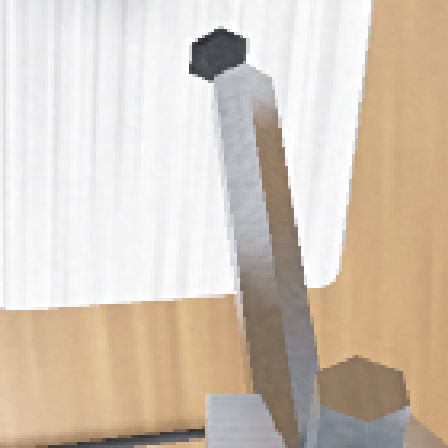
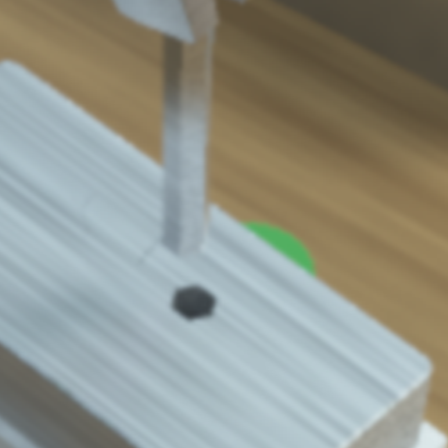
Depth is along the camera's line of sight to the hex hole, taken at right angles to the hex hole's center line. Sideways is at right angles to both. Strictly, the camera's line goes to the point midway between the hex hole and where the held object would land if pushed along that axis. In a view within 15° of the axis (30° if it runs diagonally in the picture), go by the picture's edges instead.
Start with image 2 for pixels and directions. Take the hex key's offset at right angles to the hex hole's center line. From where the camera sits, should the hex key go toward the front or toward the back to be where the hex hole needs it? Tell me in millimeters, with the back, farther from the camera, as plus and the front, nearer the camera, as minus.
-2 mm
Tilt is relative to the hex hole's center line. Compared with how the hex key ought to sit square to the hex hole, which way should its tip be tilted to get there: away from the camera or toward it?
Toward it
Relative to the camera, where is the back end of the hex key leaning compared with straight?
Toward the camera
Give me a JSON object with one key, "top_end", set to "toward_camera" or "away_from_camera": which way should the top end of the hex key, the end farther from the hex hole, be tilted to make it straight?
{"top_end": "away_from_camera"}
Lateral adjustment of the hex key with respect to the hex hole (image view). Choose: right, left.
Right
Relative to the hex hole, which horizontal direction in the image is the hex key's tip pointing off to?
Right
